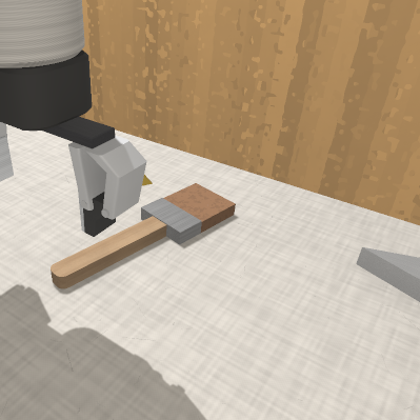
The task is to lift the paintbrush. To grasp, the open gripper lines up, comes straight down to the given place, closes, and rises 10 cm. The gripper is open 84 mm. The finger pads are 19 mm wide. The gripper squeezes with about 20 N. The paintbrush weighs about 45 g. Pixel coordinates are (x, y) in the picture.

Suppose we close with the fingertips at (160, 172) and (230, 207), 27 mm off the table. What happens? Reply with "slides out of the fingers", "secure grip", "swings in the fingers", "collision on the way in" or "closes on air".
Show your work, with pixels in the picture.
Way in: clear.
Between the pads: nothing. They close 15 mm short of it.
Answer: closes on air
